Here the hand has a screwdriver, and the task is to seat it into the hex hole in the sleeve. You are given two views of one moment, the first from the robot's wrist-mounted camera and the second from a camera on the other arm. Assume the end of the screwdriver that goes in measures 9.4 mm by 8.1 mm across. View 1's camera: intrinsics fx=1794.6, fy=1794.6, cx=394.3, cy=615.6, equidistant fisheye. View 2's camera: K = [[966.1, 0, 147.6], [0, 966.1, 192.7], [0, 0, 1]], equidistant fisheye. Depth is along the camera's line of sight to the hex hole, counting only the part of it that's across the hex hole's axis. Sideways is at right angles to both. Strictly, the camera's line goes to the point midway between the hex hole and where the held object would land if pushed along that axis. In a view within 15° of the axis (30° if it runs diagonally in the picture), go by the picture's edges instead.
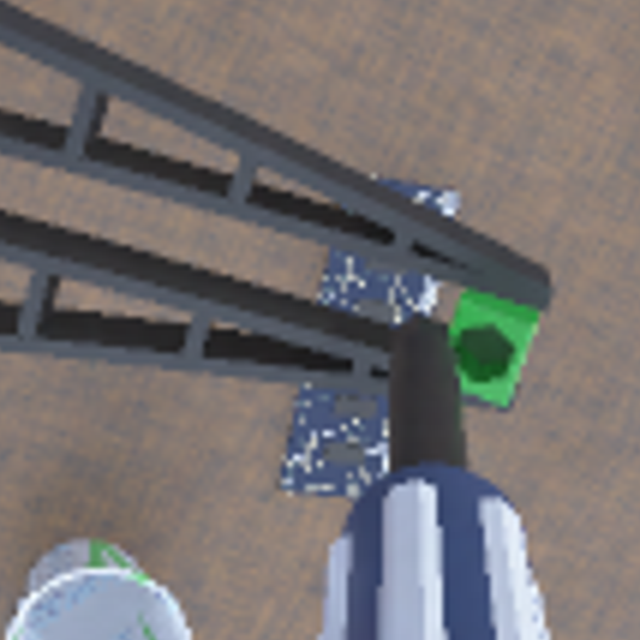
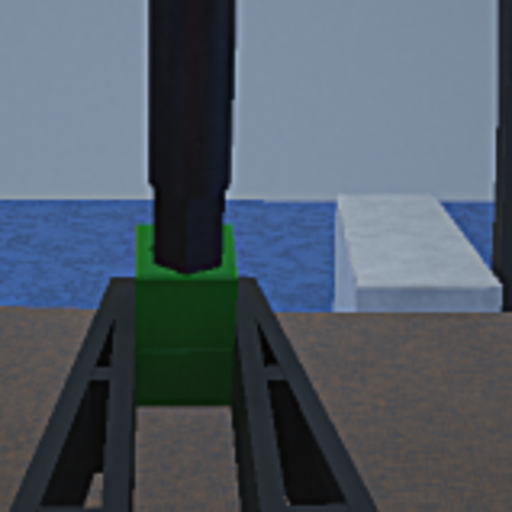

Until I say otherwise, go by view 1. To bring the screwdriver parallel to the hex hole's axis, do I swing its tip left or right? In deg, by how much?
right, 9°

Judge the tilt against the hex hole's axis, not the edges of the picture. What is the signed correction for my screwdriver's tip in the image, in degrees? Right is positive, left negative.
9°
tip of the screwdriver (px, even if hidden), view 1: [422, 342]
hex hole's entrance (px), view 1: [483, 353]
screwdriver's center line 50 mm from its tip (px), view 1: [428, 467]
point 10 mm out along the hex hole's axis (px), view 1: [475, 371]
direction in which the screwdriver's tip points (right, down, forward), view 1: [0.00, -0.43, 0.90]
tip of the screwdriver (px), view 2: [188, 258]
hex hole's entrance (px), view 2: [185, 248]
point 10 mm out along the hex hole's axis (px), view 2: [187, 183]
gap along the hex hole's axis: 5 mm
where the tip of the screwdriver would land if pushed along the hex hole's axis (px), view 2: [187, 291]
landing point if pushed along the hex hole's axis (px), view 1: [427, 334]
